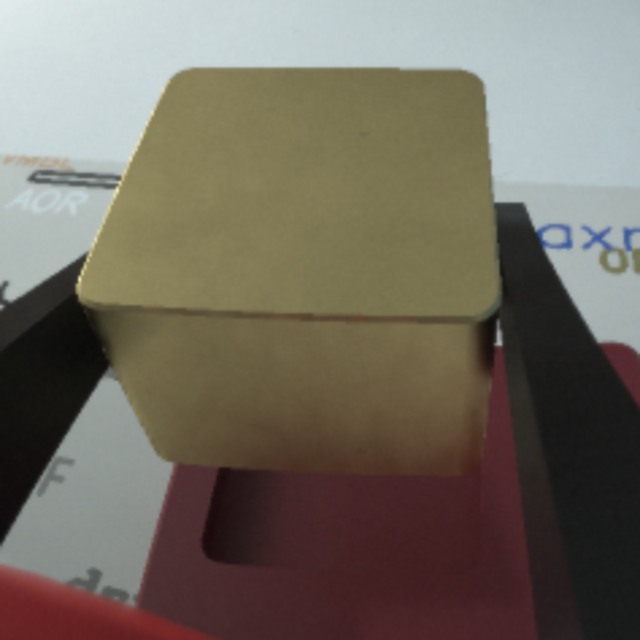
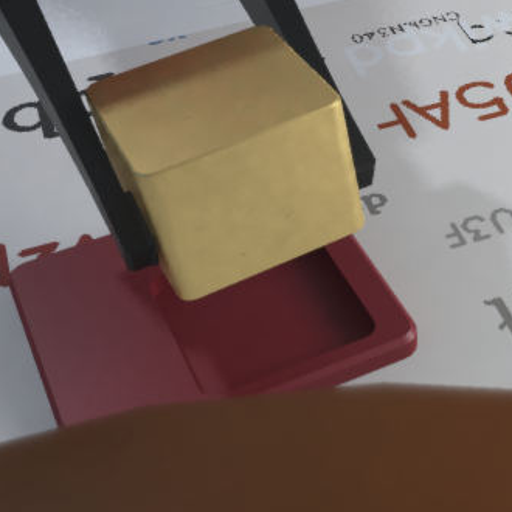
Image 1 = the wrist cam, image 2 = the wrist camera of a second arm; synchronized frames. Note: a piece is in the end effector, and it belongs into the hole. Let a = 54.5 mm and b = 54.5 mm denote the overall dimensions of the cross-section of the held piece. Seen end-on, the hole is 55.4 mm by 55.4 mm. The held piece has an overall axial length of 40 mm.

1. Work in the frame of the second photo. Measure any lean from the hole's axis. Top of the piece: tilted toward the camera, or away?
Away
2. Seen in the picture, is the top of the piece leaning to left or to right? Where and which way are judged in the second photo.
left
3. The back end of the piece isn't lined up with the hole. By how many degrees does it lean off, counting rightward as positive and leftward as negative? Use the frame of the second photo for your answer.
-4°
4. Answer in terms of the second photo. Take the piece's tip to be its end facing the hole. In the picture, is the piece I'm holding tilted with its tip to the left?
No
